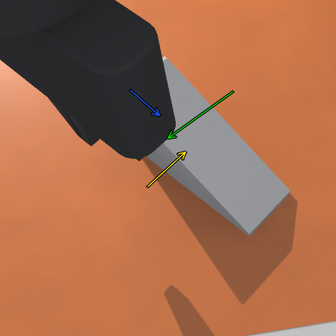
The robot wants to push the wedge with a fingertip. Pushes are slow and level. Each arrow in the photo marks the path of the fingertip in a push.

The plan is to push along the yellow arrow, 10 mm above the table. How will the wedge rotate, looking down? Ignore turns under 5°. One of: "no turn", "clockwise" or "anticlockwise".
no turn
